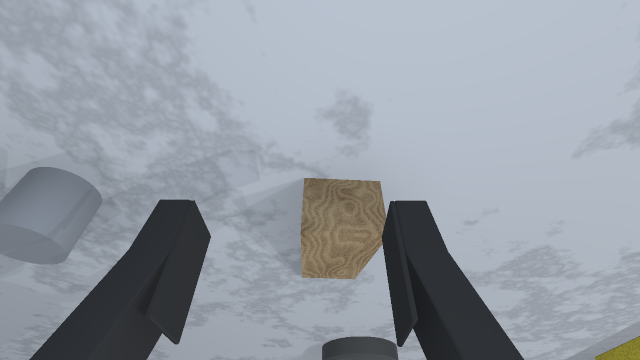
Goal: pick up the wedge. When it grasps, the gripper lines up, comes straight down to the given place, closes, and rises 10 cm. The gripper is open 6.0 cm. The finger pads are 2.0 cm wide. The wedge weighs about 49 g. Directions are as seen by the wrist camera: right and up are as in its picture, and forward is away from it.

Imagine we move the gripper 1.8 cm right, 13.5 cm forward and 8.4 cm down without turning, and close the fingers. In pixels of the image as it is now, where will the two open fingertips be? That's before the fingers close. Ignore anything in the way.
(292, 306) and (371, 307)

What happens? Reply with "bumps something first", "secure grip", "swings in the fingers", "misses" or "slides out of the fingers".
misses

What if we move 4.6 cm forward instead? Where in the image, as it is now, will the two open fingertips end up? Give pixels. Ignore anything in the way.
(239, 207) and (365, 207)

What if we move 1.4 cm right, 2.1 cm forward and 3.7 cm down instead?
(258, 304) and (409, 305)

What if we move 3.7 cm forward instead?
(234, 208) and (368, 209)
